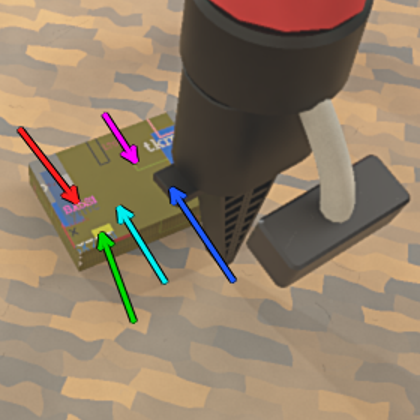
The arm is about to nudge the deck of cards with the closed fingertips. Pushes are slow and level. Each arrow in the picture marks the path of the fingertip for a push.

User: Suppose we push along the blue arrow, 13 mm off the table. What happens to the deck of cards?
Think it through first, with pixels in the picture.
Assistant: The push goes from [232, 280] to [172, 189].
In the picture, it goes mostly up.
The center of mass is at [128, 187].
The push's line passes right of the center of mass.
Pushing up, right of the center of mass, turns it counterclockwise.
Answer: It slides, and turns counterclockwise by about 20° (seen from above).
